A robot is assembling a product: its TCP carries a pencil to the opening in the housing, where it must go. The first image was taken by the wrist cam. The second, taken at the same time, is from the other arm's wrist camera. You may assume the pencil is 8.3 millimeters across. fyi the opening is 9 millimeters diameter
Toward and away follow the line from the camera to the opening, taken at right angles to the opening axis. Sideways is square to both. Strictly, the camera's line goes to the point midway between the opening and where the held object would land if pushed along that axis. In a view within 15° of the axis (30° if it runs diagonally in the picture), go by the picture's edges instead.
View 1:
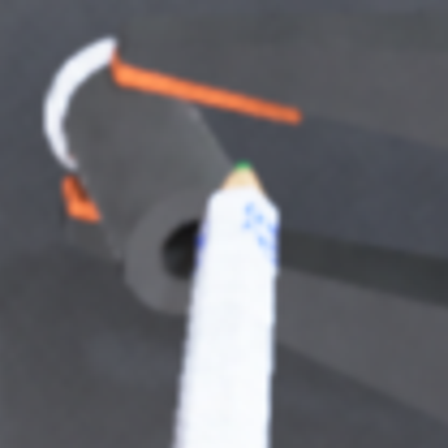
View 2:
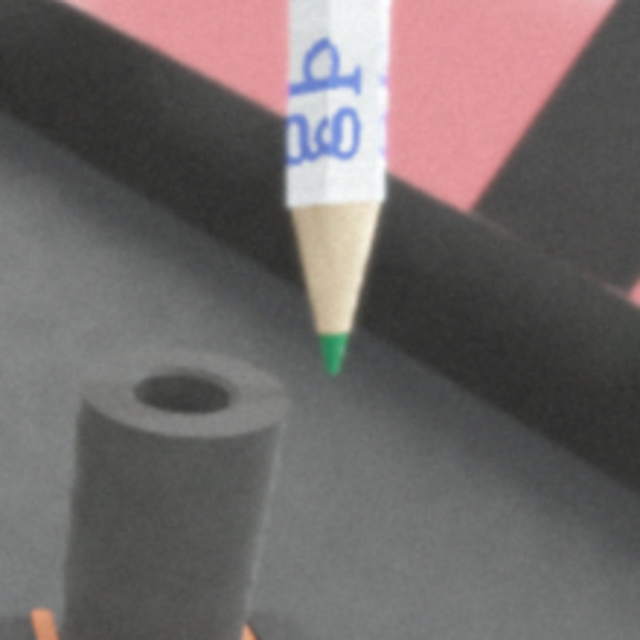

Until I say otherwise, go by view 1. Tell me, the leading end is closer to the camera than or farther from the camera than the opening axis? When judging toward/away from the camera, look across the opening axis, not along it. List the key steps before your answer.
View 1: leading end at (243, 166), opening at (196, 252)
View 2: leading end at (332, 372), opening at (182, 389)
Let g be the gap along the axis, d the offset away from view 1's camera, and s the offset to the right in view 1
s ≈ 10.2 mm
In view 1 it looks -6.5 mm out along the axis: 0.55 g + 0.84 d - 0.04 s = -6.5
In view 2 it looks 2.9 mm out along the axis: 0.91 g - 0.38 d - 0.18 s = 2.9
Solving: g = 1.7 mm, d = -8.4 mm
So: closer
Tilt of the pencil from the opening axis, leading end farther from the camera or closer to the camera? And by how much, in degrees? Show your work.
Leading end at (243, 166)
50 mm back along its center line: (225, 373)
If it were straight, that would be at (387, 385)
The difference has a component of 73.8 px closer to the camera
At about 7.87 px/mm, that's 73.8 / 7.87 = 9.4 mm
Its tail end leans asin(9.4 / 50) = 11° that way, so its leading end points farther from the camera
So: farther, 11°
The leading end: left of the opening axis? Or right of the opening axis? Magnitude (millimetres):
right, 10.2 mm
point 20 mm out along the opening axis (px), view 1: (240, 331)
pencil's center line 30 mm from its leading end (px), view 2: (338, 17)
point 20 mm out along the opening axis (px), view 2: (212, 168)
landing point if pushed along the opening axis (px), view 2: (328, 390)
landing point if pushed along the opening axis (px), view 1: (239, 160)
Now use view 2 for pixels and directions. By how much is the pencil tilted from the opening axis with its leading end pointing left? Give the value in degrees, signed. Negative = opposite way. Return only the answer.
-9
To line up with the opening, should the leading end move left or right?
left
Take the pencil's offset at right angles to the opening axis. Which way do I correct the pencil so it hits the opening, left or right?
left
